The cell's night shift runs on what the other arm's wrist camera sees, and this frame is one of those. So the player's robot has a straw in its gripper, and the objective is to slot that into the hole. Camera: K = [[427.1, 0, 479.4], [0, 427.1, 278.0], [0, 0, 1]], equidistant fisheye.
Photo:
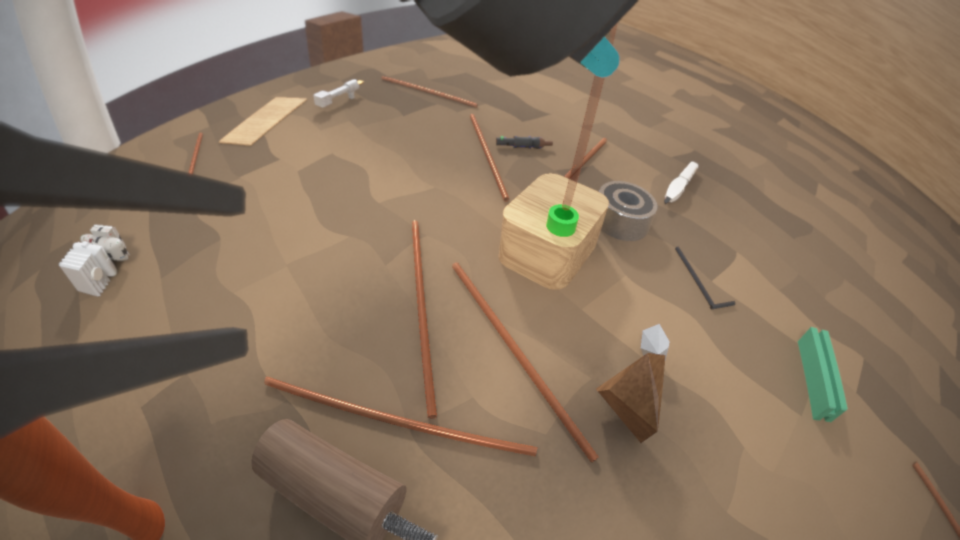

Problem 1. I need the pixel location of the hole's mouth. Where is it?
(564, 213)
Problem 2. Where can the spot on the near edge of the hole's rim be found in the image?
(562, 219)
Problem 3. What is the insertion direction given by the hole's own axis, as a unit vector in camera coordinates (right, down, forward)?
[-0.05, 0.67, 0.74]
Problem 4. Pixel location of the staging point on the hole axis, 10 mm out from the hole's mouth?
(567, 198)
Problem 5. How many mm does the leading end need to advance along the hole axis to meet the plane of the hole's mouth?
8.0 mm
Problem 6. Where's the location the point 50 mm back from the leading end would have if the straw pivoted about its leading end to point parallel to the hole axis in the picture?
(585, 116)
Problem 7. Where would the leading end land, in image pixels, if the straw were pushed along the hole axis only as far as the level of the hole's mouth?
(563, 219)
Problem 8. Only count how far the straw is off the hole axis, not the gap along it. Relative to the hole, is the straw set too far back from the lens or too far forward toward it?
Too far forward toward the lens, 4.9 mm.
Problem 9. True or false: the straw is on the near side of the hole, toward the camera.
True
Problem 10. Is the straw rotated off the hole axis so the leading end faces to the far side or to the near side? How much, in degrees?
Far side, 3°
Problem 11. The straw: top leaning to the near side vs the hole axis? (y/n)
Yes
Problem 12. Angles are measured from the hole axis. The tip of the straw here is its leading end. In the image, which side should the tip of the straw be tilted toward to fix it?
Right
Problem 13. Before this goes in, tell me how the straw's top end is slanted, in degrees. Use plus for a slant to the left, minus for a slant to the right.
-2°
